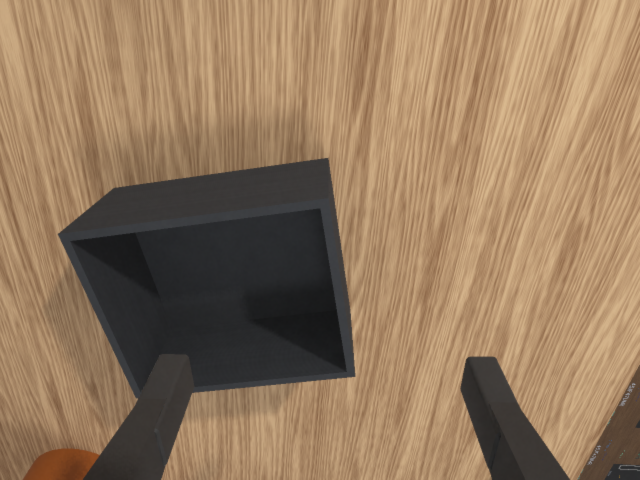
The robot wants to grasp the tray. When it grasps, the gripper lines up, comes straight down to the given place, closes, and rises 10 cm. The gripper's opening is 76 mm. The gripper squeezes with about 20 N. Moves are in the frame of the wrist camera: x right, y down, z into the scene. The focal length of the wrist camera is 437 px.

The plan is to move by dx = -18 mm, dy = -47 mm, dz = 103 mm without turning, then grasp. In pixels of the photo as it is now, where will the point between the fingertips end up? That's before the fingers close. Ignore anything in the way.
(287, 221)

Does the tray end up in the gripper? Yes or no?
Yes

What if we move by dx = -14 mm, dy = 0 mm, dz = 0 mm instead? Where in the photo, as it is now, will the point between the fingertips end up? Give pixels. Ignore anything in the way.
(276, 372)

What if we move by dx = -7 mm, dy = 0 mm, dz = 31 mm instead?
(306, 345)

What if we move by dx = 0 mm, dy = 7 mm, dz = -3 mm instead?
(326, 399)
